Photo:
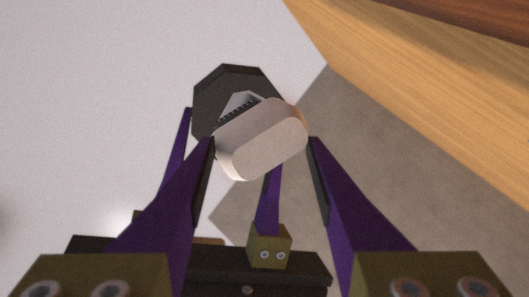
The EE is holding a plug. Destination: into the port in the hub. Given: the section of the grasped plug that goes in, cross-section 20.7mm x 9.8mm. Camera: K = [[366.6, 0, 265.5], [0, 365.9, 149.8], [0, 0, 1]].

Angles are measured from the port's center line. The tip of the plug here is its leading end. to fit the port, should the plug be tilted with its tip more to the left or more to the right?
right

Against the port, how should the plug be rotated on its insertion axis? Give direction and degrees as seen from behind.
Anticlockwise 32.4°

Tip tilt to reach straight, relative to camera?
4.6° toward the camera.

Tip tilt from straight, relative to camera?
4.6° away from the camera.

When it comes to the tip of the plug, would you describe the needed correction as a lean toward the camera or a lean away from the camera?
Toward

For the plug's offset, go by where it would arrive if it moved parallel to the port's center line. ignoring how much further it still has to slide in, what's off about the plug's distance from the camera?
it's too close
